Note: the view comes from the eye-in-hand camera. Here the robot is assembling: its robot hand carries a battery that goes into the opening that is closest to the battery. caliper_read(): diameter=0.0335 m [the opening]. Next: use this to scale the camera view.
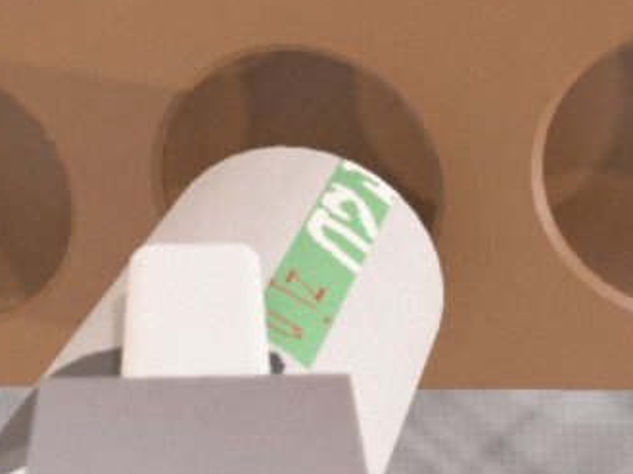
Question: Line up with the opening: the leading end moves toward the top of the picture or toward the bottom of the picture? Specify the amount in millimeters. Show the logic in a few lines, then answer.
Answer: Leading end at (299, 280), opening at (294, 189)
Gap along the axis ≈ 9.5 mm
Pushed straight in, it lands at (319, 246)
Its miss has a component of 55.2 px toward the bottom of the picture
Scale that way ≈ 7.82 px/mm
Offset = 55.2 / 7.82 = 7.1 mm
Final answer: 7.1 mm up
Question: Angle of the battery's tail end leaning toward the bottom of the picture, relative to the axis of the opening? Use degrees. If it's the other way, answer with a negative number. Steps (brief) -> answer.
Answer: Leading end at (299, 280)
10 mm back along its center line: (276, 322)
If it were straight, that would be at (276, 319)
The difference has a component of 2.9 px toward the bottom of the picture
At about 8.32 px/mm, that's 2.9 / 8.32 = 0.3 mm
Its tail end leans asin(0.3 / 10) = 2° that way, so its leading end points toward the top of the picture
Final answer: 2
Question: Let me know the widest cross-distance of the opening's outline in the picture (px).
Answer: 285
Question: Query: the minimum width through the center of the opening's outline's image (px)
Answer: 254
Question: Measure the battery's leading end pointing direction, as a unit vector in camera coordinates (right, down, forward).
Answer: [0.26, -0.38, 0.89]
